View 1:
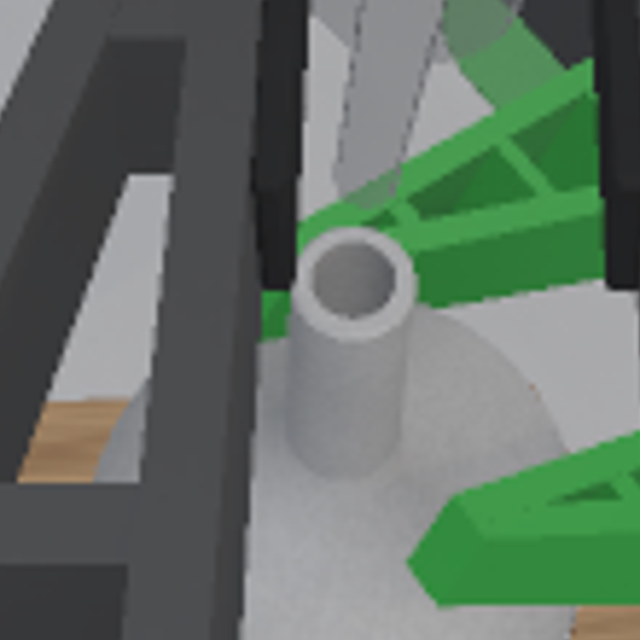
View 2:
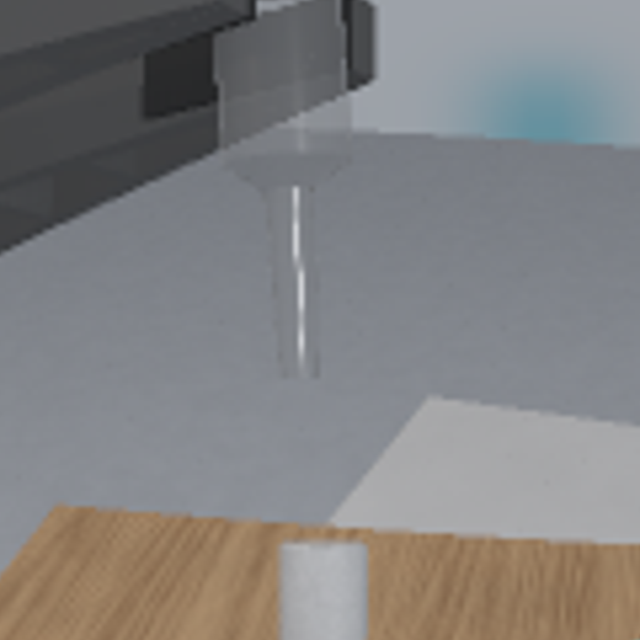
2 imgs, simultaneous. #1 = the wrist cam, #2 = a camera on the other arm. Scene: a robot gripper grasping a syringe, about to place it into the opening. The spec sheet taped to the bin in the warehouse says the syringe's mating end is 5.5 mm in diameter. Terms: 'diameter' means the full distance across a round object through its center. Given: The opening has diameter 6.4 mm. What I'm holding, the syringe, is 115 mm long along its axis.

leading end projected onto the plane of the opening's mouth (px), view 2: [300, 541]

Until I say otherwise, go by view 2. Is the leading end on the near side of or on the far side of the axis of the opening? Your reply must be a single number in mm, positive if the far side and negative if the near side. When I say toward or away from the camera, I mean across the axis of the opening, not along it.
2

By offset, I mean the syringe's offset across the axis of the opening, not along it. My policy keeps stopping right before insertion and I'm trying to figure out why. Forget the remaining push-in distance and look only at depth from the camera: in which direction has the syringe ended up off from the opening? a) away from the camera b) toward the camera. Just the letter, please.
a
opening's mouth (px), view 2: [323, 542]
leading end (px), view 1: [365, 180]

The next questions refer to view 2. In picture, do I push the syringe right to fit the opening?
Yes

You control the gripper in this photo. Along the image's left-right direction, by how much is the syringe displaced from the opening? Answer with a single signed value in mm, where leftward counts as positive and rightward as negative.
+3 mm
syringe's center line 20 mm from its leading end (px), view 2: [289, 197]
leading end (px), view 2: [299, 378]
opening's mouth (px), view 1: [353, 279]

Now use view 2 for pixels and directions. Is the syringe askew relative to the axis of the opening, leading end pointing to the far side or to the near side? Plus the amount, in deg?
4 degrees to the far side
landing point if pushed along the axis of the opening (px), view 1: [355, 317]

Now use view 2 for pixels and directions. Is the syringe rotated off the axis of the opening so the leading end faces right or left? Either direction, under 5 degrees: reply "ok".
ok

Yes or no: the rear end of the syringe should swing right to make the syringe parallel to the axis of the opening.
yes
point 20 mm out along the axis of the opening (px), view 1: [364, 124]
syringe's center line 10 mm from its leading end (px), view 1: [383, 95]
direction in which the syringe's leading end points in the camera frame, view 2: [0.05, 1.00, -0.01]
